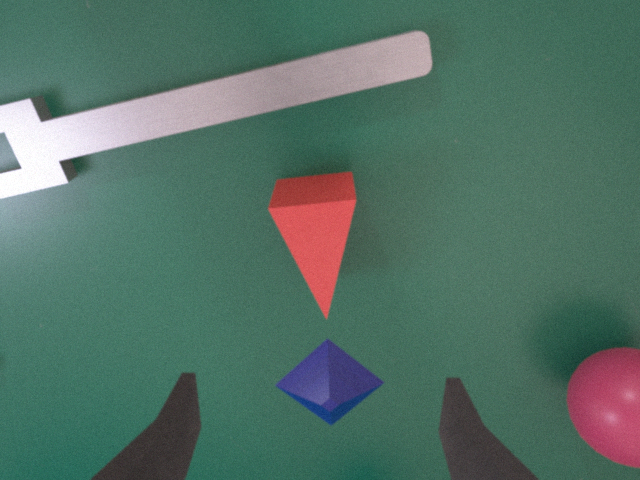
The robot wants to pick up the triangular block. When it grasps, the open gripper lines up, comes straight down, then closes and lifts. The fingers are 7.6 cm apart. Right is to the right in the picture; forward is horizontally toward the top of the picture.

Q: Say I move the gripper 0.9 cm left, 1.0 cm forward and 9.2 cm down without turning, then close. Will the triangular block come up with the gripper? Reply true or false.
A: false

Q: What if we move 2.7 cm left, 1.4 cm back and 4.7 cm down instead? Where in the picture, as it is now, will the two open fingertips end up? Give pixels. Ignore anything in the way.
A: [162, 347] and [348, 351]
